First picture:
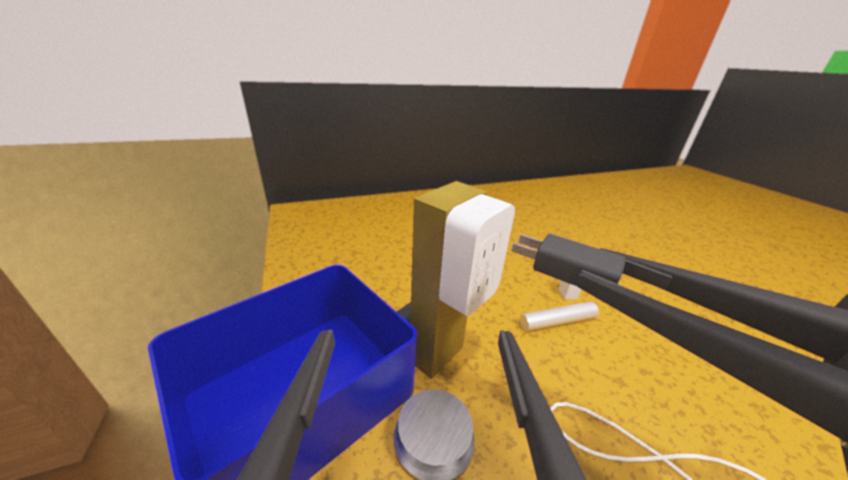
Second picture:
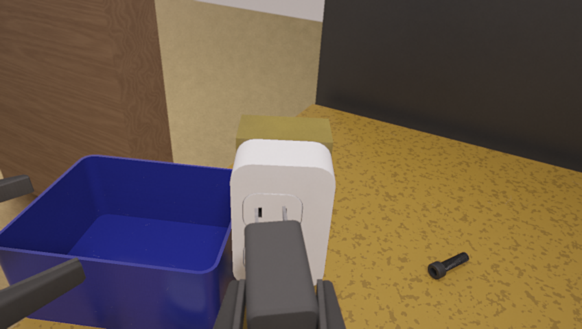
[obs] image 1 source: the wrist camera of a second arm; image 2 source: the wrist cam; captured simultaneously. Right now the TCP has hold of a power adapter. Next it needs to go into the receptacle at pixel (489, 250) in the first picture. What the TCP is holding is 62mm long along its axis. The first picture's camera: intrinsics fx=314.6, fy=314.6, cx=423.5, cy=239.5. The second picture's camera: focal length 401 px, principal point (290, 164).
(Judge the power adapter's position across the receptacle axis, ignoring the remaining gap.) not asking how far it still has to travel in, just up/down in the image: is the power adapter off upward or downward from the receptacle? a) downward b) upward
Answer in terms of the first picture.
b

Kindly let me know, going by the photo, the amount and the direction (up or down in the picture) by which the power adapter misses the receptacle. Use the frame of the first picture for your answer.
Up, 12.3 mm

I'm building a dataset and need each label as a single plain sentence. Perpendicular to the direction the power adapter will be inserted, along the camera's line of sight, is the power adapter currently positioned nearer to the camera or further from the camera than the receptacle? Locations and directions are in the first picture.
It is positioned nearer to the camera.

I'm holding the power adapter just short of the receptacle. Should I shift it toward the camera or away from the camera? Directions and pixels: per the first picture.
I should shift it away from the camera.

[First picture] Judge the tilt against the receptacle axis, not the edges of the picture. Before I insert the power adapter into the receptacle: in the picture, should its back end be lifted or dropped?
Dropped

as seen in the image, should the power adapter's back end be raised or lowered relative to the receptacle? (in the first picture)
it should be lowered.
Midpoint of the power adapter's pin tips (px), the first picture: (515, 242)
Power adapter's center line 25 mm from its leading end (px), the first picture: (553, 255)
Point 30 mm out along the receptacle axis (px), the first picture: (527, 267)
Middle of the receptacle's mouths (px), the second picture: (272, 213)
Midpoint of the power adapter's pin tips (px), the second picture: (270, 212)
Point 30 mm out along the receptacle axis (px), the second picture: (269, 254)
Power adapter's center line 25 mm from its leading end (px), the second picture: (274, 250)
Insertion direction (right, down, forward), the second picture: [0.00, -0.52, 0.85]
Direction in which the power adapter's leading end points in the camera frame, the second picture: [-0.12, -0.53, 0.84]
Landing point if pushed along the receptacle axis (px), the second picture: (271, 189)
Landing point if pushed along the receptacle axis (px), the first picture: (491, 232)
